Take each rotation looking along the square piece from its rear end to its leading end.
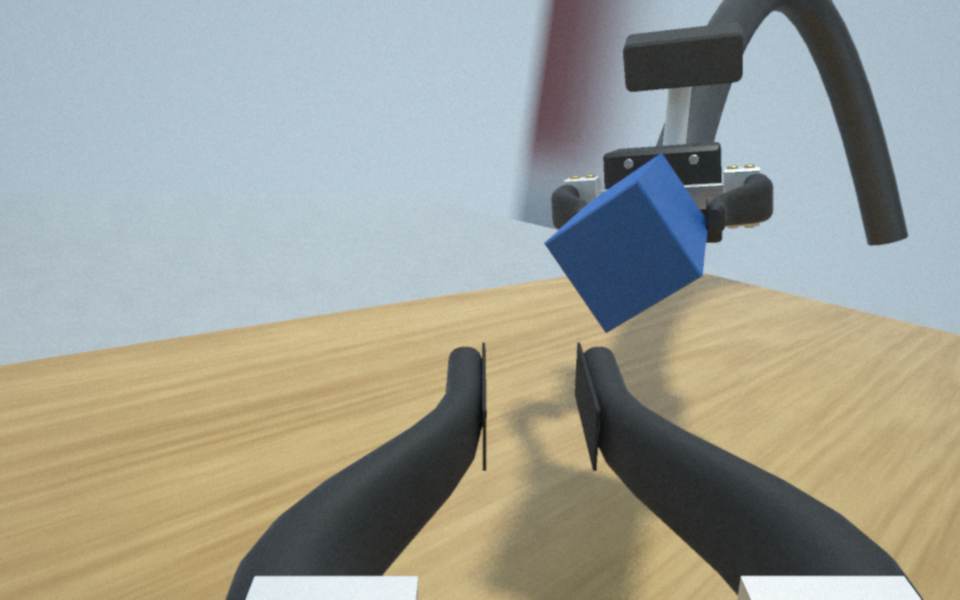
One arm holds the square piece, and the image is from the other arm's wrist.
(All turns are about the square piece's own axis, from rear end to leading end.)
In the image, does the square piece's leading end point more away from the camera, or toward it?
toward
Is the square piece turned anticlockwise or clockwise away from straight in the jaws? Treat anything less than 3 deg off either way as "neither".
clockwise
